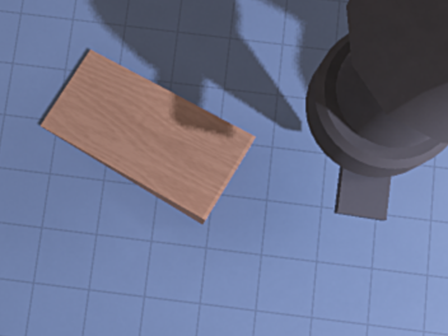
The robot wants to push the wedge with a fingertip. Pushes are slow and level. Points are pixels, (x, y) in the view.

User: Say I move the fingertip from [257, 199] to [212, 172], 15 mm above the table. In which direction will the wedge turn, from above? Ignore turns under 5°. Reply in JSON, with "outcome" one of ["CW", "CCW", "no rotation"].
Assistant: {"outcome": "no rotation"}

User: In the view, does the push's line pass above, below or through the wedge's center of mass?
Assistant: Through it

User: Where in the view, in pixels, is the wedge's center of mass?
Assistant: [167, 146]
